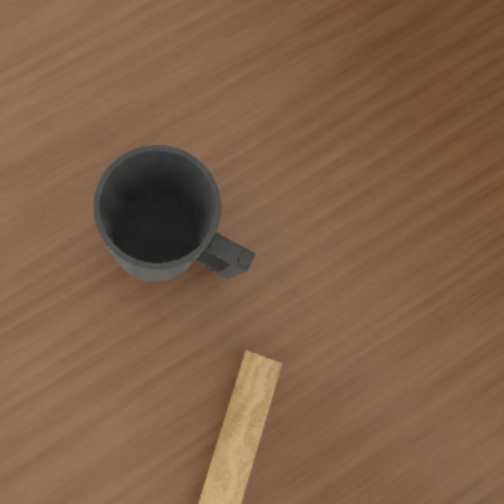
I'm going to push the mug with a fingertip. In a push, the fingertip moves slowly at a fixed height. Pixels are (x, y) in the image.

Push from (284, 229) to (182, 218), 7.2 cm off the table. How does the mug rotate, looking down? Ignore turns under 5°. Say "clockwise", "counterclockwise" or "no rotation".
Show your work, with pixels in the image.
In the image, it goes mostly left.
The center of mass is at (163, 229). Projected to the push's height, it's at (165, 219).
The push's line passes through the center of mass.
Pushing left, through the center of mass, slides it with almost no turn.
Answer: no rotation
